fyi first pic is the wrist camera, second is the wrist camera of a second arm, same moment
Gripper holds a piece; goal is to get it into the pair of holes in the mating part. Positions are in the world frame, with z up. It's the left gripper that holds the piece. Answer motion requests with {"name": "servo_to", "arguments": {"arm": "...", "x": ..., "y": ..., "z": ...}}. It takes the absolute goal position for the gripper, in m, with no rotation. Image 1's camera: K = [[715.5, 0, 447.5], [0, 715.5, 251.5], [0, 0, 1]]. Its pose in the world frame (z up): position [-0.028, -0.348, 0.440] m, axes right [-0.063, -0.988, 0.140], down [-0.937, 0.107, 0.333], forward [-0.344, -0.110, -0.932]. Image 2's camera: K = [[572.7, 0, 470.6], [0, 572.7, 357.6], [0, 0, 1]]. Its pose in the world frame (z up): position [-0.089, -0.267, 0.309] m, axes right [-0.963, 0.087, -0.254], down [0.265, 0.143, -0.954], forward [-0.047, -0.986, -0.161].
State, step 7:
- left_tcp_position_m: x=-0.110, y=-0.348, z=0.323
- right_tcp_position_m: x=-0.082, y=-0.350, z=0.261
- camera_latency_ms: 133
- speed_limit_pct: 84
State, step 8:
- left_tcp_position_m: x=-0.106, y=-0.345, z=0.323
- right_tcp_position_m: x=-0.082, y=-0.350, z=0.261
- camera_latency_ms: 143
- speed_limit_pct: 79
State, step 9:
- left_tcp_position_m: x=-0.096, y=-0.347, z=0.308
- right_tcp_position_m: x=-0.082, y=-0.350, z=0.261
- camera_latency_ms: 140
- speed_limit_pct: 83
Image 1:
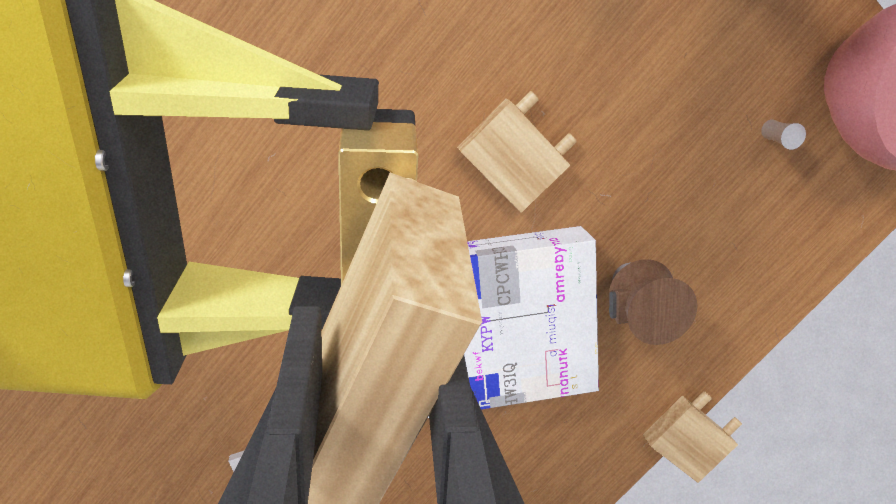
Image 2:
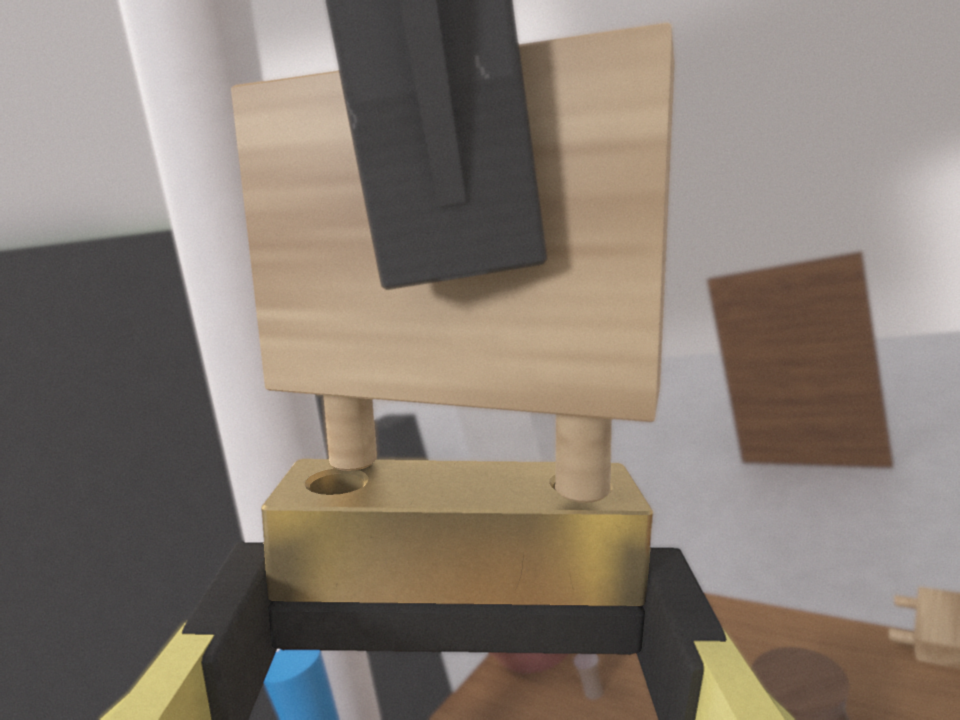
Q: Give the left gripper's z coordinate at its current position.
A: 0.308
